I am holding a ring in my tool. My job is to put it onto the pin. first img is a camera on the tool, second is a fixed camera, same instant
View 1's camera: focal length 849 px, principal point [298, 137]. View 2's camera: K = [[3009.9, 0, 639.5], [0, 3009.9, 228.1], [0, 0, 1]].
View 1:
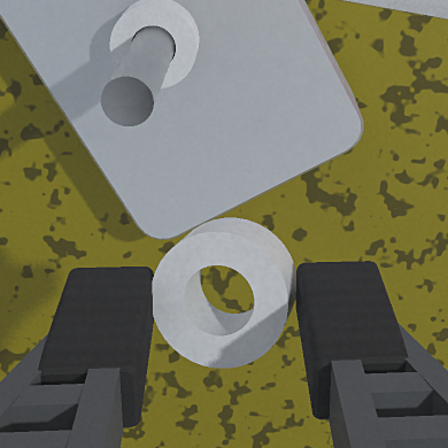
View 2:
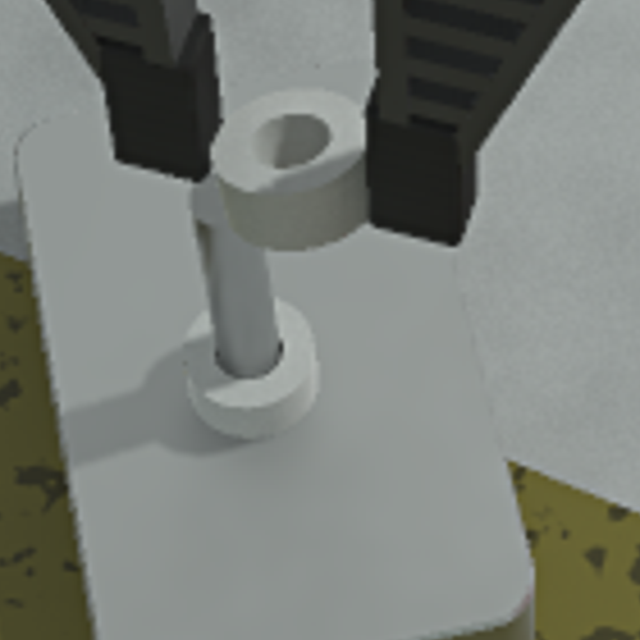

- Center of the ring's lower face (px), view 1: [233, 281]
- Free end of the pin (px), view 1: [127, 101]
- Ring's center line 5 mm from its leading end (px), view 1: [225, 292]
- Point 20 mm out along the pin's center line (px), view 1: [107, 144]
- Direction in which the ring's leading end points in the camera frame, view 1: [0.13, -0.11, 0.98]
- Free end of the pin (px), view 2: [223, 198]
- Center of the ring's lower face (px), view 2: [303, 199]
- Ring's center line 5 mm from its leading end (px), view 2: [295, 165]
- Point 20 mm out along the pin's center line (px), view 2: [207, 105]
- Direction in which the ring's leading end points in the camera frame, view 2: [0.10, 0.73, 0.68]
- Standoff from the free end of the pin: 30 mm
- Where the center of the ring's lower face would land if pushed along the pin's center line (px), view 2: [321, 338]
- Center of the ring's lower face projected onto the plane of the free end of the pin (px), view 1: [237, 191]
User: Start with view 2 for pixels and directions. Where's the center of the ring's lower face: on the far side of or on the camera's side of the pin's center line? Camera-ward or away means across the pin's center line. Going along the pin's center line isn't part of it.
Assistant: Camera's side
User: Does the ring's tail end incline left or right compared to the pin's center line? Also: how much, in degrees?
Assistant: Left, 4°
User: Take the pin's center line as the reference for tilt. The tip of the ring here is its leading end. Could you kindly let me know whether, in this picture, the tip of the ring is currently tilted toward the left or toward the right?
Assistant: The tip is tilted toward the right.
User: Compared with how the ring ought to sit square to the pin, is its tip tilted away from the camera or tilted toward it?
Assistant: Toward it
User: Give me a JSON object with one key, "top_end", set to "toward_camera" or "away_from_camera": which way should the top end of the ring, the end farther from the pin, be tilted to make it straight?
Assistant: {"top_end": "toward_camera"}
